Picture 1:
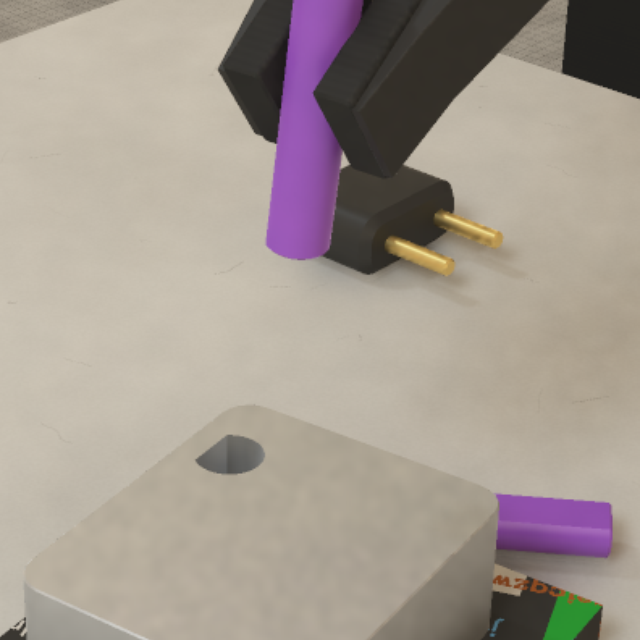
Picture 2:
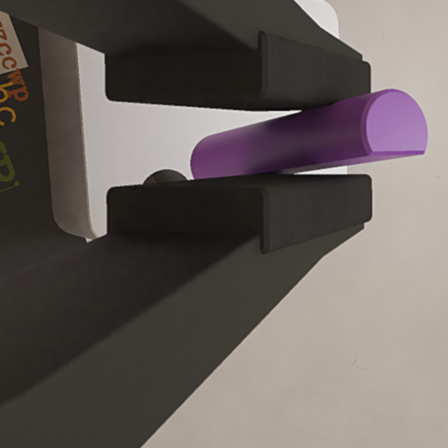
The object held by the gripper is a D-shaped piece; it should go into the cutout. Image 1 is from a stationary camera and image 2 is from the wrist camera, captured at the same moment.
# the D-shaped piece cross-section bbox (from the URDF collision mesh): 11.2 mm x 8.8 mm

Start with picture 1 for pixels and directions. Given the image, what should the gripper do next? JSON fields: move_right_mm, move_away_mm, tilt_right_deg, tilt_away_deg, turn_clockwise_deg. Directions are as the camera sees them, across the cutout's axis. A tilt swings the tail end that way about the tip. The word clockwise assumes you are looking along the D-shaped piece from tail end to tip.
{"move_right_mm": -11.2, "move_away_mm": -1.0, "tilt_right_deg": -5, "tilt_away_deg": 3, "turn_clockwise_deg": -4}
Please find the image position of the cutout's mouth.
[229, 454]
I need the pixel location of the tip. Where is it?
[296, 244]
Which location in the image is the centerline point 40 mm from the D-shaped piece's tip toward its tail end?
[323, 25]
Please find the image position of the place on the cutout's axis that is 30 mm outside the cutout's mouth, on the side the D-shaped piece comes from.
[229, 307]
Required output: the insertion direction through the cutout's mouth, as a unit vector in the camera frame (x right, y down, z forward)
[0.02, 0.86, 0.50]
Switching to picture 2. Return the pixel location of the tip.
[218, 164]
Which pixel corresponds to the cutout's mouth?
[166, 197]
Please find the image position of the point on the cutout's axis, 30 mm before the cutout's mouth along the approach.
[227, 204]
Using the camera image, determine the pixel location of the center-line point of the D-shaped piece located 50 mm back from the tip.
[385, 132]
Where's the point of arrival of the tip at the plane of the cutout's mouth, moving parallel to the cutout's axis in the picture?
[132, 161]
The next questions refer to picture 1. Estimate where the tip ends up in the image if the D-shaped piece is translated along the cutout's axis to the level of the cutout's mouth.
[292, 452]
